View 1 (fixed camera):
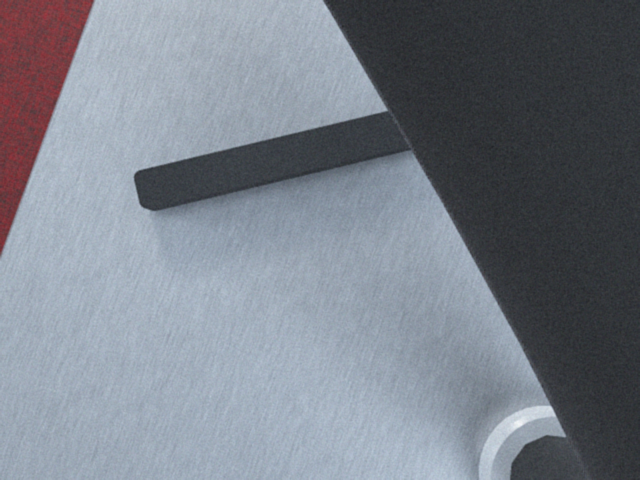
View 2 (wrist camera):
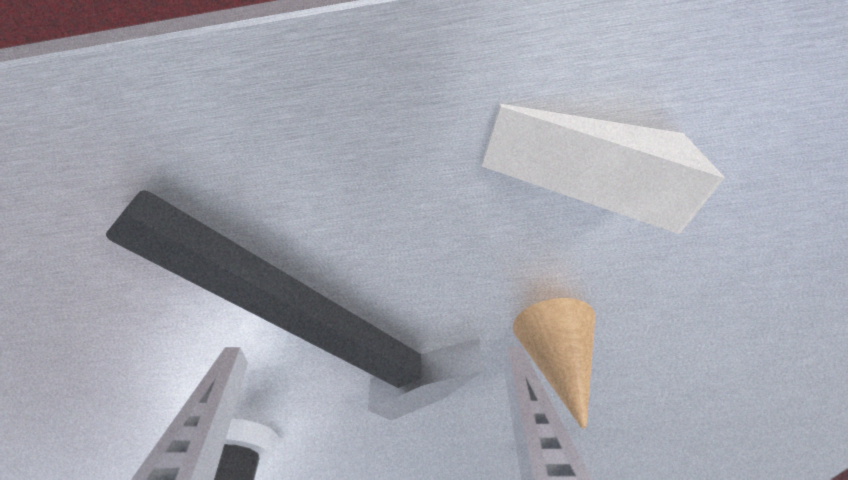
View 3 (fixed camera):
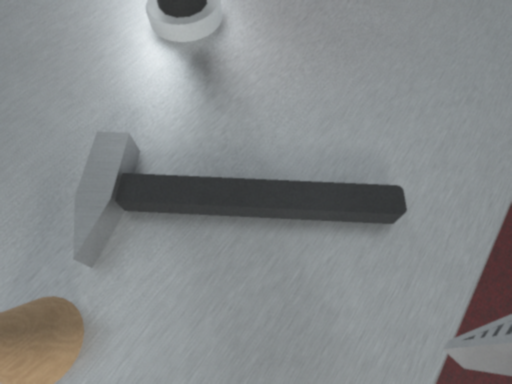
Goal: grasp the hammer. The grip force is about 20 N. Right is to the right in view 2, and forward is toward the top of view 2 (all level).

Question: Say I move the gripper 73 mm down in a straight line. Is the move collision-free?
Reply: Yes.
